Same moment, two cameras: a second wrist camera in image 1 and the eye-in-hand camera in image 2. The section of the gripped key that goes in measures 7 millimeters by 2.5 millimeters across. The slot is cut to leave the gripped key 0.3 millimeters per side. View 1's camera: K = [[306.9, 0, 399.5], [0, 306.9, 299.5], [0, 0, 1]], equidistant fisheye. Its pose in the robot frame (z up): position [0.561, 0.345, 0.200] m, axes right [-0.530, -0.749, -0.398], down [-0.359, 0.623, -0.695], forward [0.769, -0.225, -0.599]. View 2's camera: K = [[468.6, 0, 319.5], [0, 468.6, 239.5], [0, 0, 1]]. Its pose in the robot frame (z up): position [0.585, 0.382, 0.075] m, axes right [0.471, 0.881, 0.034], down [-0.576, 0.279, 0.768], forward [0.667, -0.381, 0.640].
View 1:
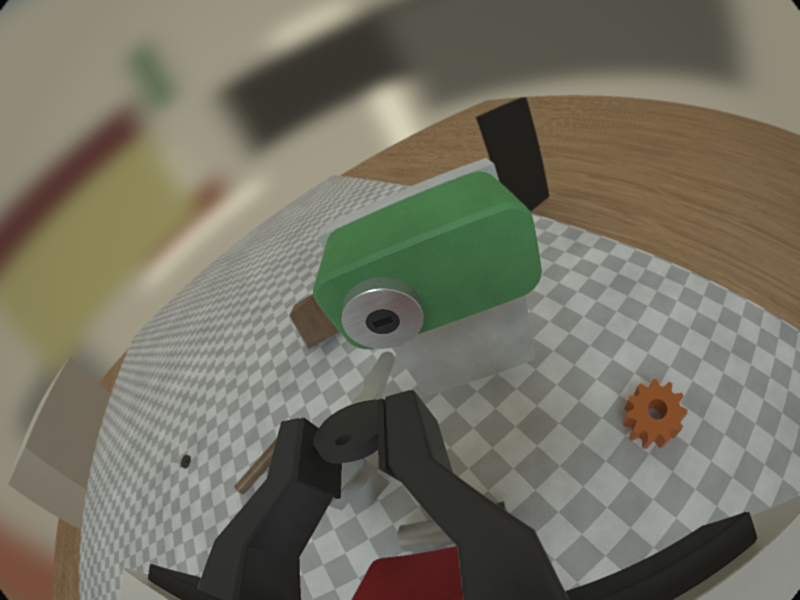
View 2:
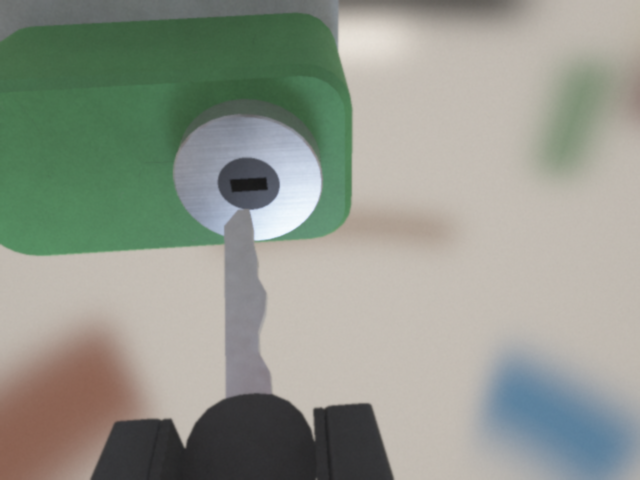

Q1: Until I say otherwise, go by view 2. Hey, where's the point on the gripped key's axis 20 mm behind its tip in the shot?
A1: [247, 319]

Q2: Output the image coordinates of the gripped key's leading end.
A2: [244, 212]

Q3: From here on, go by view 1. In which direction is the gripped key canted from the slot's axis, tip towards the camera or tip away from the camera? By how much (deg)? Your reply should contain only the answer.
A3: 24 degrees away

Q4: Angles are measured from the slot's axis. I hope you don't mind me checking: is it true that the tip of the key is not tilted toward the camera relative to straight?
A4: Yes

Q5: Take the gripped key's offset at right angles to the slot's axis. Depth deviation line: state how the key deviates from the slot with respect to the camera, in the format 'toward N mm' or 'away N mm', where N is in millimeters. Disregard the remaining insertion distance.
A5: away 2.9 mm

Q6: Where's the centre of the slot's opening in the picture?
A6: [382, 322]

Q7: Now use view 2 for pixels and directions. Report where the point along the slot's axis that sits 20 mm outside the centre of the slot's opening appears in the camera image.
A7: [242, 246]

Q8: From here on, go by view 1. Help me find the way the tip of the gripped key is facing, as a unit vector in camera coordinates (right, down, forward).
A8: [0.14, -0.26, 0.95]

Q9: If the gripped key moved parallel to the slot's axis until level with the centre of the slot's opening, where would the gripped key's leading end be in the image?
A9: [385, 327]

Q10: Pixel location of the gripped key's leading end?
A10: [386, 355]

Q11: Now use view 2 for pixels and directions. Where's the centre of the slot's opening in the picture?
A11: [249, 184]

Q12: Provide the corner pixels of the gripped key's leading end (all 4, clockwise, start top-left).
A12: [237, 209], [249, 208], [251, 215], [239, 216]

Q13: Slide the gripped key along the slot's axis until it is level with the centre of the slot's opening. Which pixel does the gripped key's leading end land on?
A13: [248, 172]

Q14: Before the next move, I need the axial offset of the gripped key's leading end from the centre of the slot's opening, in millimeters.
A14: 13.9

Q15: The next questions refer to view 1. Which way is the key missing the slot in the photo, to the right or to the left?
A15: It's missing it to the right.

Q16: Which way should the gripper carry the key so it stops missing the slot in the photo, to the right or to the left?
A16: It should carry it to the left.

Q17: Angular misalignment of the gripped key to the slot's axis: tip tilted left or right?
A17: right

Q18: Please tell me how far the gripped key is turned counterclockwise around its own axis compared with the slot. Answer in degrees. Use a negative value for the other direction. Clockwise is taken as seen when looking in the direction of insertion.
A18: 0

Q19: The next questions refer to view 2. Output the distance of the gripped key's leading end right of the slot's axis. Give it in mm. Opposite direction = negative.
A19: -0.3
